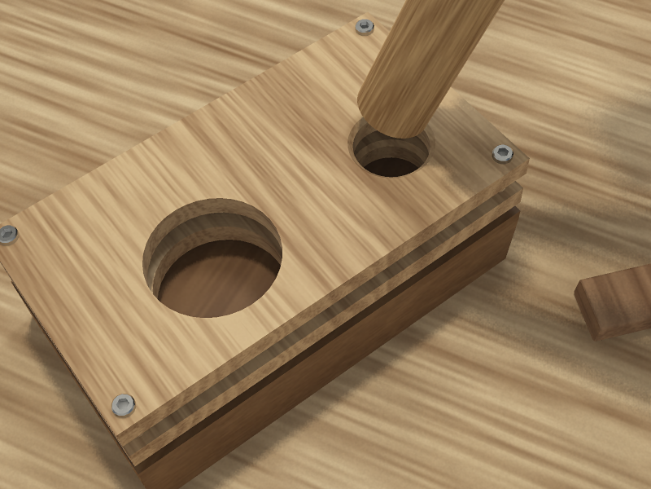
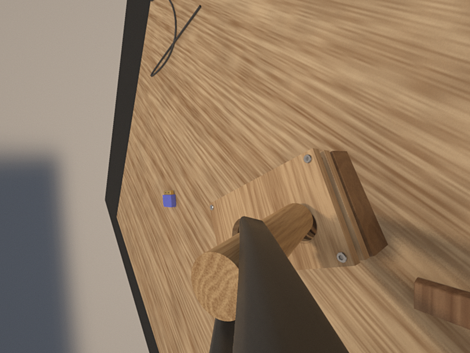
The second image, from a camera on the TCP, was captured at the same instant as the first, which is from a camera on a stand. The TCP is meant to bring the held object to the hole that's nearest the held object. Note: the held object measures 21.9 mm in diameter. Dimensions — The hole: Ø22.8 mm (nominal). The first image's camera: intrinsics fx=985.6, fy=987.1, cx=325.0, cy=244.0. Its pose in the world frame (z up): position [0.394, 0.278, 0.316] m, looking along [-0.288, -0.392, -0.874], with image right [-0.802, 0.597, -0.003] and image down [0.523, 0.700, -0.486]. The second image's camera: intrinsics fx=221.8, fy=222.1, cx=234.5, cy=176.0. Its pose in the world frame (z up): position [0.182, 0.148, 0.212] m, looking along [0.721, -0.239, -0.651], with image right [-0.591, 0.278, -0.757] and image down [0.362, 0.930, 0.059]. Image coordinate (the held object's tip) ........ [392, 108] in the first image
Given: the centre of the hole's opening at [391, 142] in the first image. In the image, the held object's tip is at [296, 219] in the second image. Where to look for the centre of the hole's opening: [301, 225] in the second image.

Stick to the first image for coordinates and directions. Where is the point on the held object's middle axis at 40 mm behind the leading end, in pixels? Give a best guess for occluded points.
[449, 9]
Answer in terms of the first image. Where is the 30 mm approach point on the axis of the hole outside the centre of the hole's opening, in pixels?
[392, 72]
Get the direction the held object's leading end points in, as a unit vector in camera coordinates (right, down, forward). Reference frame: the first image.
[-0.31, 0.53, 0.79]
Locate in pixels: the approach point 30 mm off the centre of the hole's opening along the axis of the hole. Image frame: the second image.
[272, 231]
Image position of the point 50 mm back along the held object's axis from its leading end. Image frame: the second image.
[267, 243]
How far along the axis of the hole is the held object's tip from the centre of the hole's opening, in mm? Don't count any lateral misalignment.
9 mm
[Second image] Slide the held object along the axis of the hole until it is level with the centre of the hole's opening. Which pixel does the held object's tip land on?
[303, 217]
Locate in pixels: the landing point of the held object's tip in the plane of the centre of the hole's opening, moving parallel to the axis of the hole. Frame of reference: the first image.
[392, 127]
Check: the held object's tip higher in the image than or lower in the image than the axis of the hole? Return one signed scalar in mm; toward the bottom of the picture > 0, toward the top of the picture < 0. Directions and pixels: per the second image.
-5
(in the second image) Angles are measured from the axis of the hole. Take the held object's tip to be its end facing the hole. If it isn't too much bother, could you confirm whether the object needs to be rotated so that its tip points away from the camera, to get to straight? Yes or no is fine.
No
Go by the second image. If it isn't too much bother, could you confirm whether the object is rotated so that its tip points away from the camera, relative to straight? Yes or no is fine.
Yes
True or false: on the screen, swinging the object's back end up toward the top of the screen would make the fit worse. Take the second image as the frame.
False
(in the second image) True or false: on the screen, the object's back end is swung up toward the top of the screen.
False
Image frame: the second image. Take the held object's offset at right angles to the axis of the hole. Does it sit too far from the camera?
No.
